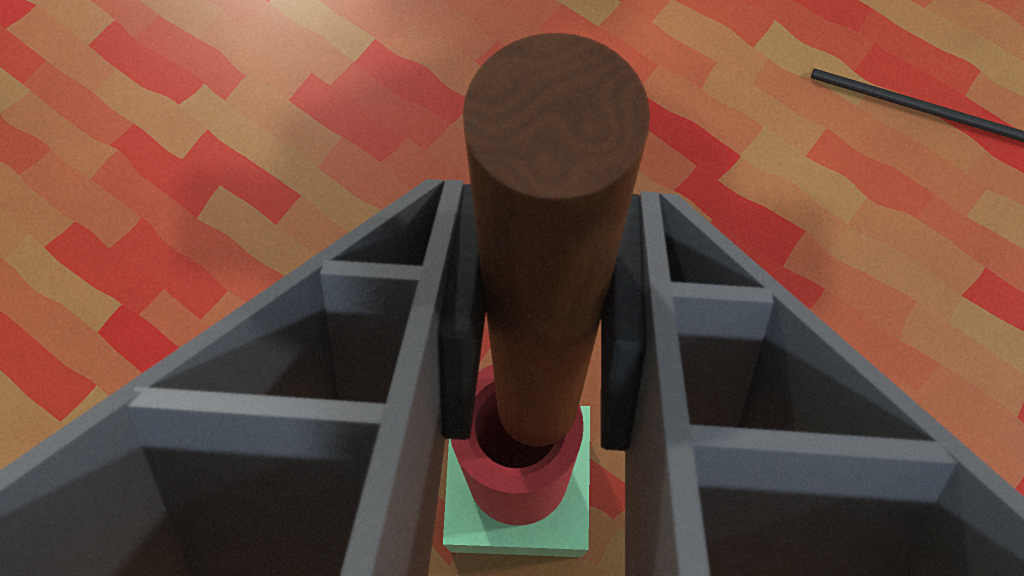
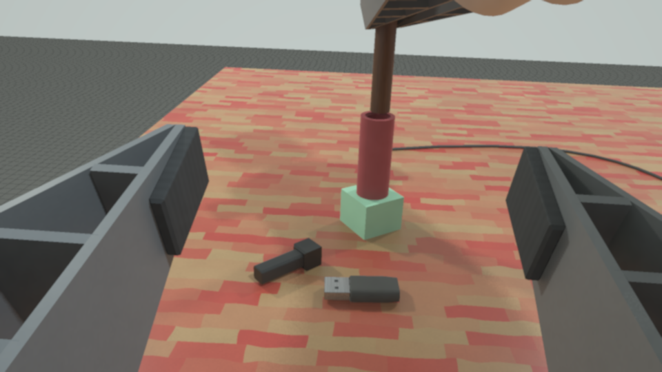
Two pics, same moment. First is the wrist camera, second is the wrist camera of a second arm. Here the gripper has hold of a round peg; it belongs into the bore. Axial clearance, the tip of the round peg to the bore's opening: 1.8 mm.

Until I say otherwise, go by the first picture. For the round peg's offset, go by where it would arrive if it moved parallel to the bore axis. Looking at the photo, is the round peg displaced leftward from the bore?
No
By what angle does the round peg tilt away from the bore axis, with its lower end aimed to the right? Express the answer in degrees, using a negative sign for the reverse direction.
0
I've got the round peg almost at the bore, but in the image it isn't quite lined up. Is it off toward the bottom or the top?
top
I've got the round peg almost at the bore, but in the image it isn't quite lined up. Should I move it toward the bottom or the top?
bottom
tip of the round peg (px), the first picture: [537, 407]
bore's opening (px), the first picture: [516, 425]
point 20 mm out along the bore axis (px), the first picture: [515, 392]
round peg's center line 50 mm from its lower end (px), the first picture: [545, 289]
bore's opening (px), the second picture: [377, 115]
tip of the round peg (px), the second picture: [379, 110]
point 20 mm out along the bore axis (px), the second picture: [380, 78]
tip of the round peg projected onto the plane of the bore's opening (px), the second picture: [379, 113]
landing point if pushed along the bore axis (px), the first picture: [537, 409]
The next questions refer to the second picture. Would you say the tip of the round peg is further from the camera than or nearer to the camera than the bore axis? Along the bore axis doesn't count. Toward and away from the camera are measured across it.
further
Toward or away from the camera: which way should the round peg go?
Toward the camera
